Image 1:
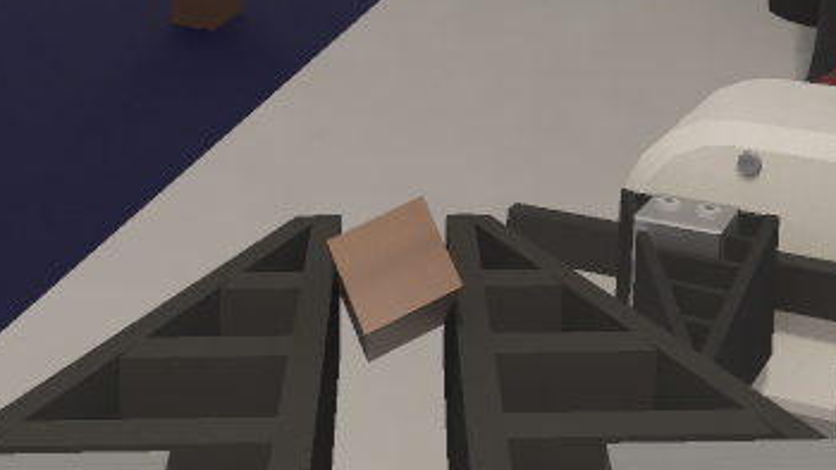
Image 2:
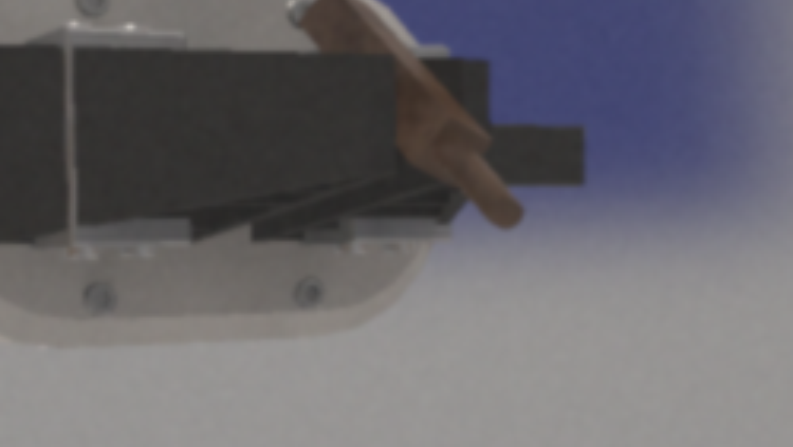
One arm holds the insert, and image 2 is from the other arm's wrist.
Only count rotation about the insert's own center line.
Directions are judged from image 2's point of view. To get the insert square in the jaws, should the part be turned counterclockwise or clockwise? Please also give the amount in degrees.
counterclockwise, 25 deg
